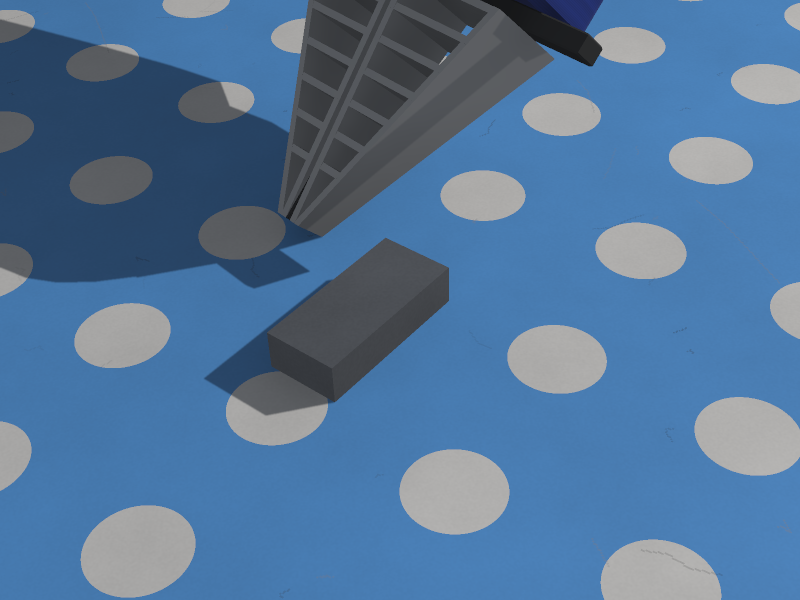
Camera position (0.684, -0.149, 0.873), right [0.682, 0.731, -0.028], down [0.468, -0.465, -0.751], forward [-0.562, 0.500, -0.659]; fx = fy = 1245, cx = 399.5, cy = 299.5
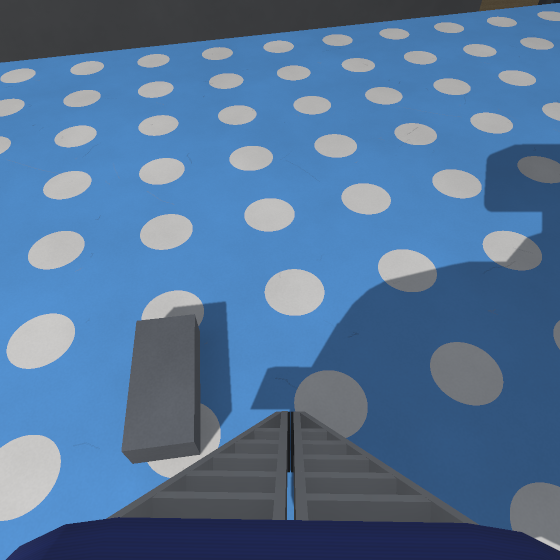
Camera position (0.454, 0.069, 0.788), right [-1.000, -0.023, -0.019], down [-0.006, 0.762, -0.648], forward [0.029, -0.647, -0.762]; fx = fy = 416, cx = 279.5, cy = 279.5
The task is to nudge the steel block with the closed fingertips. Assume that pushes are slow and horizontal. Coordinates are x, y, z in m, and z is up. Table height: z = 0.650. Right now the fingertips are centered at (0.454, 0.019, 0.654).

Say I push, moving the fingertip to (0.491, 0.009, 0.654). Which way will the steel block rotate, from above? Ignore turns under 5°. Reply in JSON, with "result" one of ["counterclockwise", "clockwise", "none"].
{"result": "clockwise"}

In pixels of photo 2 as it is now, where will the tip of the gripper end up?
(180, 399)

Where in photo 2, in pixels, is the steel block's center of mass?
(166, 383)
